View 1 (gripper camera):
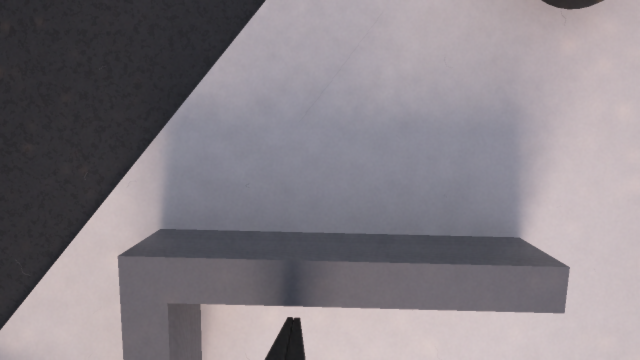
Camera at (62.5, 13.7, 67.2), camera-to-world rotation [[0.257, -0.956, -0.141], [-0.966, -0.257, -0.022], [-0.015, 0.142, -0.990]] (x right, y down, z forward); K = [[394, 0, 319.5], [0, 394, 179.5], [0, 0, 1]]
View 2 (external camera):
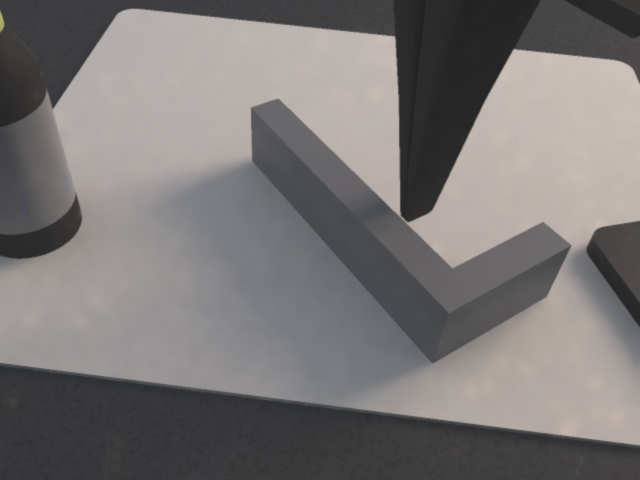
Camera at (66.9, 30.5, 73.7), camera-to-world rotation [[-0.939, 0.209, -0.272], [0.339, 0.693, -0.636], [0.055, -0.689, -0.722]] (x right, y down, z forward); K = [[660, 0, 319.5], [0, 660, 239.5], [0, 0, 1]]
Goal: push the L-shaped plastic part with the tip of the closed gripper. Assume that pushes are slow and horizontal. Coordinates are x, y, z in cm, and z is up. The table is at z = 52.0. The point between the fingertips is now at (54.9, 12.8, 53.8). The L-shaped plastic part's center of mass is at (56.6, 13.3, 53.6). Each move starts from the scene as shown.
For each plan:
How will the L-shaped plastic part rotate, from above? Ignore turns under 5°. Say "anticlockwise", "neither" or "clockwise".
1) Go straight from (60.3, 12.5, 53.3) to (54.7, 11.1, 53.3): clockwise
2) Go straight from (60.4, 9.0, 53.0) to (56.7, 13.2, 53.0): clockwise
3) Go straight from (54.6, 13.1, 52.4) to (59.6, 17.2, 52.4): clockwise
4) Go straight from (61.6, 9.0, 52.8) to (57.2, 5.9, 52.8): clockwise
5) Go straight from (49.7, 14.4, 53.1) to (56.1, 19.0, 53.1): clockwise
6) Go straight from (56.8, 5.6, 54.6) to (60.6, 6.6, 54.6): anticlockwise
